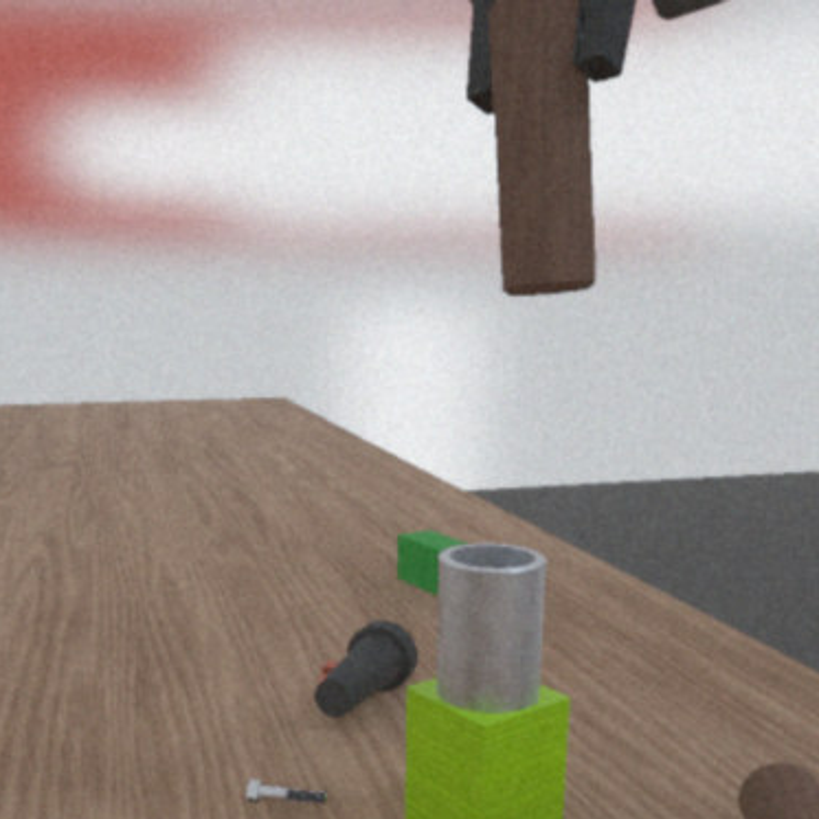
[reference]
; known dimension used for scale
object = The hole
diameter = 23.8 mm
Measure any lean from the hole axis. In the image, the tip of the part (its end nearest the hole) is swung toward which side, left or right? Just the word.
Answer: right
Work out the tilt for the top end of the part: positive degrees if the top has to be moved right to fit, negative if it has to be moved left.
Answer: +5°
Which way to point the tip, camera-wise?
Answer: Away from the camera.
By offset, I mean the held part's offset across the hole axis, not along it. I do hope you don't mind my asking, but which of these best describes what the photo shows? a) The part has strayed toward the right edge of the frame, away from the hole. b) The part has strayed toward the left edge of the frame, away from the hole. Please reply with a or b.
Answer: a
